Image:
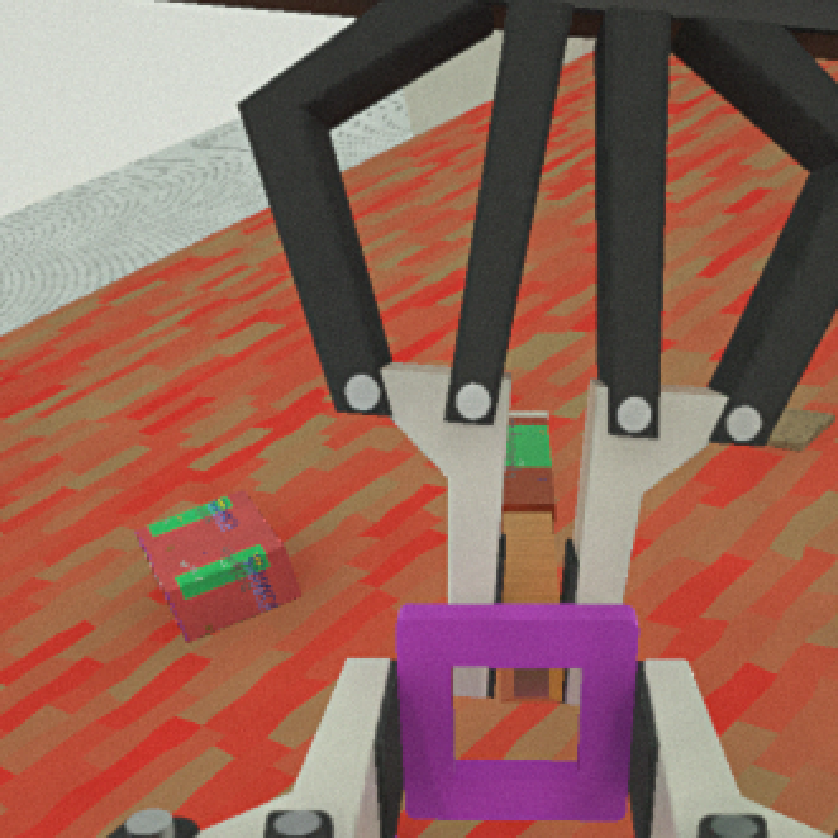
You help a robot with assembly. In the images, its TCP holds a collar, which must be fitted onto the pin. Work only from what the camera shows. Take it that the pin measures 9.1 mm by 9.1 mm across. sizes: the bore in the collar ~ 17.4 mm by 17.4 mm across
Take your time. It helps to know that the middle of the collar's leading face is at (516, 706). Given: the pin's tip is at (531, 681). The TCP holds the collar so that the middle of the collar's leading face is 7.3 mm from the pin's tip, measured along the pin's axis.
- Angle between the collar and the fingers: 0 degrees
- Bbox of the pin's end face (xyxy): [514, 665, 549, 697]
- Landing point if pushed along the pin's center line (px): (516, 681)
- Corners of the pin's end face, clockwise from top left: (514, 665), (549, 665), (549, 697), (514, 696)
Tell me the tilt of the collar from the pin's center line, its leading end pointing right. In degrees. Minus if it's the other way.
1
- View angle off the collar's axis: 29 degrees
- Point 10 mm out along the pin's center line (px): (533, 716)
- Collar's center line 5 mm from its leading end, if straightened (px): (516, 724)
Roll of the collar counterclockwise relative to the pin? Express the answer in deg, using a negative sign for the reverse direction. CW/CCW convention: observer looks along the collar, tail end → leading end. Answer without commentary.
0
